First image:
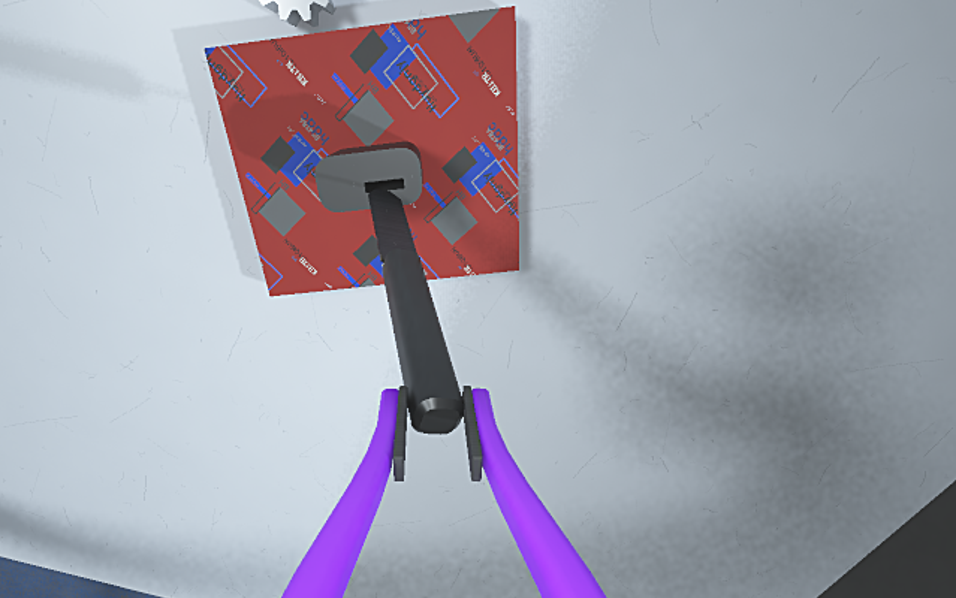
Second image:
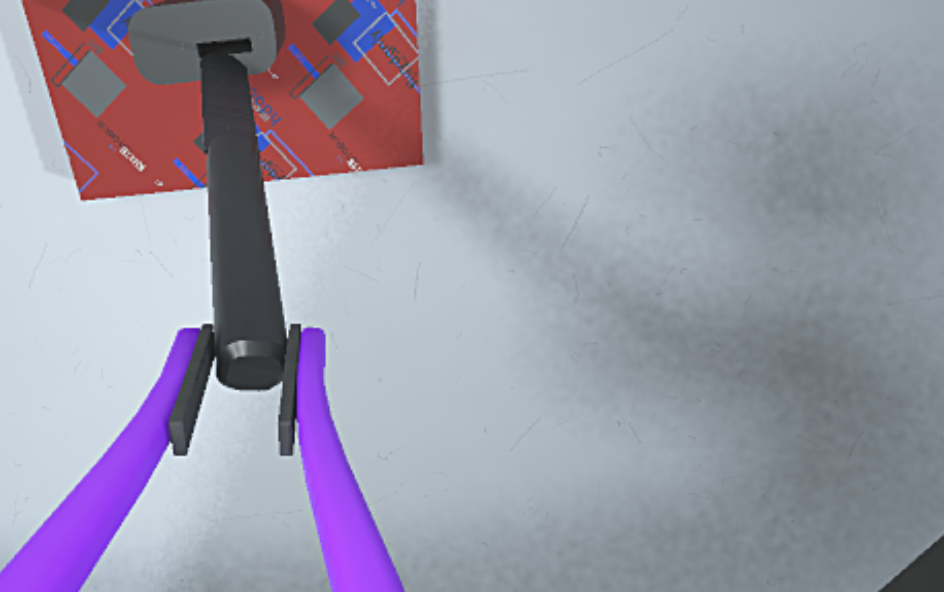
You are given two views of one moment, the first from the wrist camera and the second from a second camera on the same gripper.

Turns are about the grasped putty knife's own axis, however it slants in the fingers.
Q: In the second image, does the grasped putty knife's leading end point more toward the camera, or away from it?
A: Away

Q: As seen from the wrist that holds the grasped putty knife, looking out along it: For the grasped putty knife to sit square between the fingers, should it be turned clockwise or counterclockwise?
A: Counterclockwise

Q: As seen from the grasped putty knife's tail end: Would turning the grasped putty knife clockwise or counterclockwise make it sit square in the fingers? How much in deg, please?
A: Counterclockwise, 15°

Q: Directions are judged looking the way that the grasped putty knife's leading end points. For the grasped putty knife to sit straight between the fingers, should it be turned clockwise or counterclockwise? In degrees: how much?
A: Counterclockwise, 15°
